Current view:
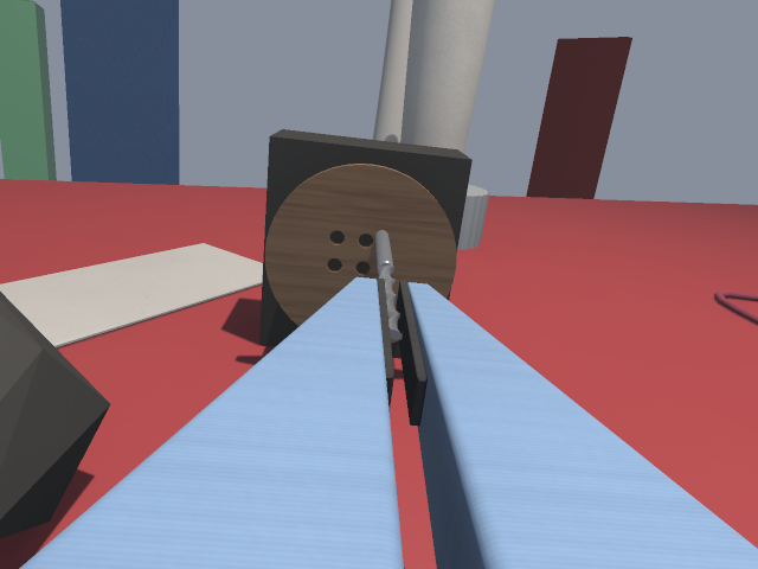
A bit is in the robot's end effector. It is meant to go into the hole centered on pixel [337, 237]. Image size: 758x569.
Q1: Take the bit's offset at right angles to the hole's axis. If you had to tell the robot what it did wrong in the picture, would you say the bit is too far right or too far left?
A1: I'd say it's too far right.

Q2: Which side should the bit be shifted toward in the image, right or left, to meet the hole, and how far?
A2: Left, 11.0 mm

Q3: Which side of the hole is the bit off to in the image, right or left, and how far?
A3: Right, 11.0 mm
